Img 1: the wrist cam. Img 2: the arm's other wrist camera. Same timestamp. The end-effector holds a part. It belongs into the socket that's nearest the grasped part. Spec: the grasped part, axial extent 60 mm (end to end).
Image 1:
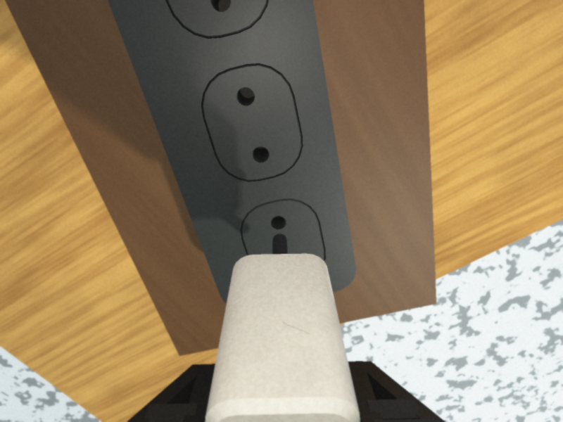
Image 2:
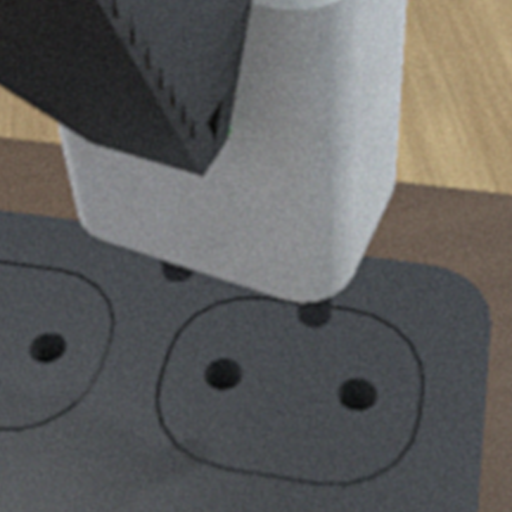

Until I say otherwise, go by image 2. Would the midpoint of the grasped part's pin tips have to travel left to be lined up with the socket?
no
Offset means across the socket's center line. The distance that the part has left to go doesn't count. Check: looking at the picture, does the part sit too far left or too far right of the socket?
Too far left
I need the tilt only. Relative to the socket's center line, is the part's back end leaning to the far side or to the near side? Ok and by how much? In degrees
2.0° to the near side
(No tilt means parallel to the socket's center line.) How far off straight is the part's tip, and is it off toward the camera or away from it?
2.0°, away from the camera
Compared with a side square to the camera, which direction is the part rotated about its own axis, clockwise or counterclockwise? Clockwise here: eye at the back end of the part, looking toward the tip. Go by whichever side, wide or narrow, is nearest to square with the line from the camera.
clockwise
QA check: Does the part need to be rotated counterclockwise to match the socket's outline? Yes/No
Yes
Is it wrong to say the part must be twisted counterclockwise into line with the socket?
No
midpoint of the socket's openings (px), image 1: [284, 244]
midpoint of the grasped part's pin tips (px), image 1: [280, 264]
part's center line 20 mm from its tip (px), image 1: [280, 307]
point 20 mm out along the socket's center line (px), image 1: [287, 276]
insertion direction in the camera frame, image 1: [-0.04, -0.43, 0.90]
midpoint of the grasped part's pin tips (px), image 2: [245, 293]
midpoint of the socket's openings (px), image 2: [289, 384]
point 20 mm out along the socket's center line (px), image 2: [285, 292]
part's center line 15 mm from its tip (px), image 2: [238, 215]
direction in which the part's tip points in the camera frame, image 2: [0.06, 0.71, 0.71]
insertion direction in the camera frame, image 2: [0.06, 0.73, 0.68]
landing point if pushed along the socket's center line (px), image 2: [252, 386]
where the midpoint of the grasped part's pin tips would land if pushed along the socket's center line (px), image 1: [278, 234]
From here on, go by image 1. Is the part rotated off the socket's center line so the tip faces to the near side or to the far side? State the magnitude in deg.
0.8° to the near side
